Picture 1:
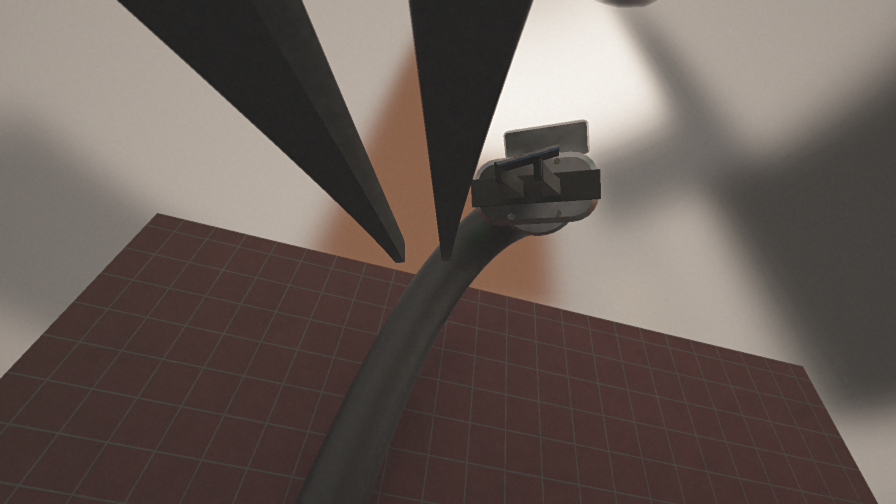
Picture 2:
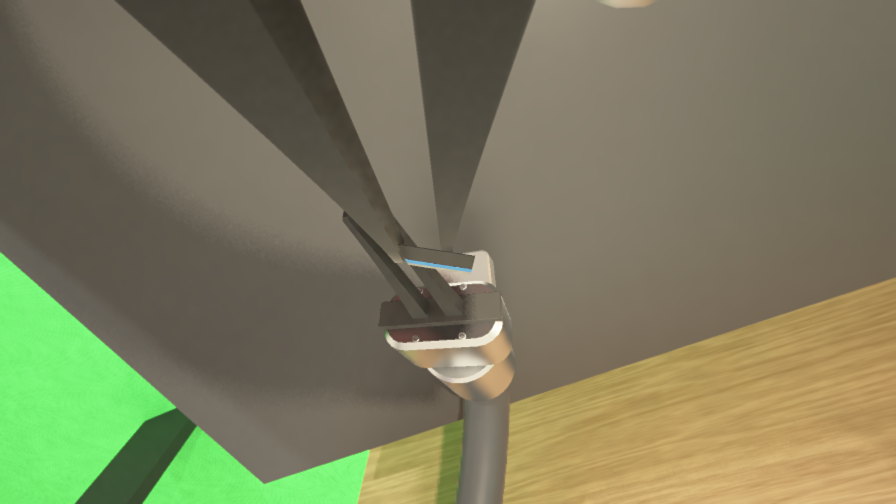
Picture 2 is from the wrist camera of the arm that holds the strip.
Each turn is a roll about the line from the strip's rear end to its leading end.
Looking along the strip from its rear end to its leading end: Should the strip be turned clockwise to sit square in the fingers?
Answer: No

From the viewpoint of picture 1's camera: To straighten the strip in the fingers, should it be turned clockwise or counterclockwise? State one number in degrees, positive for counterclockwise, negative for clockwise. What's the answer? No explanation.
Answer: -11
